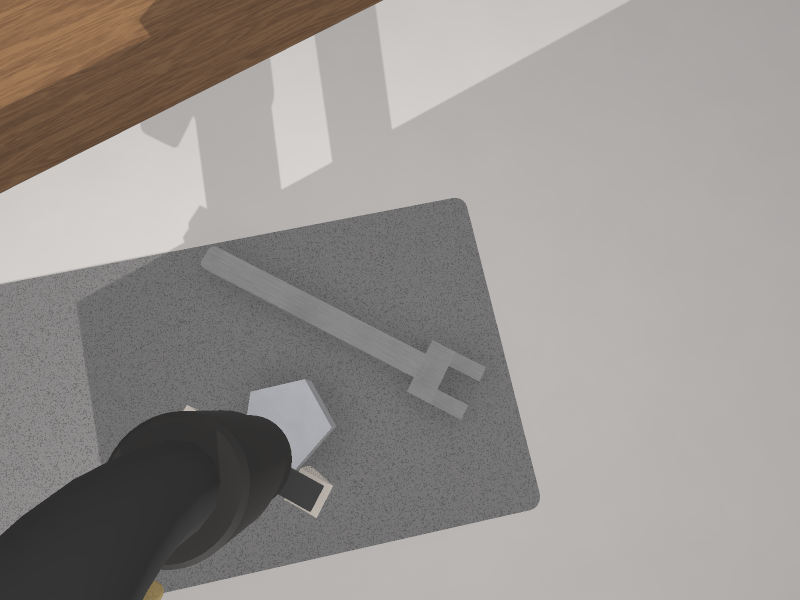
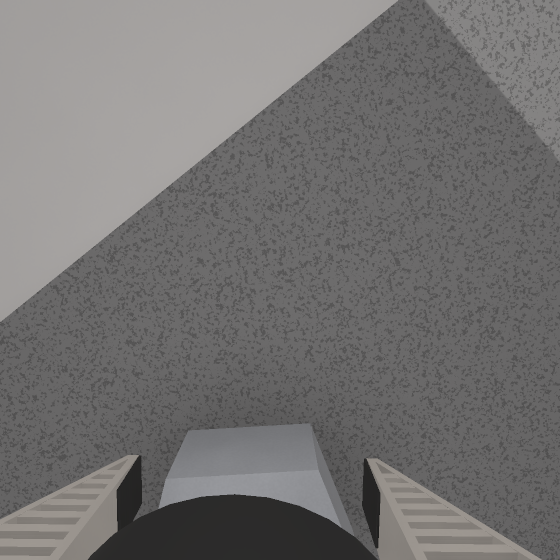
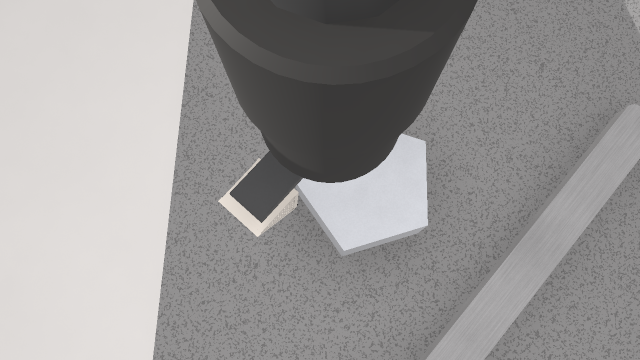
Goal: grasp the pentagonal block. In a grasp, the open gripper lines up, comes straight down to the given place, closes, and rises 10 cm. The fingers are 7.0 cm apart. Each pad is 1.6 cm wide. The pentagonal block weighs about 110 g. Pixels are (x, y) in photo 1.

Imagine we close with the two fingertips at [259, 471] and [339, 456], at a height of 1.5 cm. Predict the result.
It slips out as the fingers close.
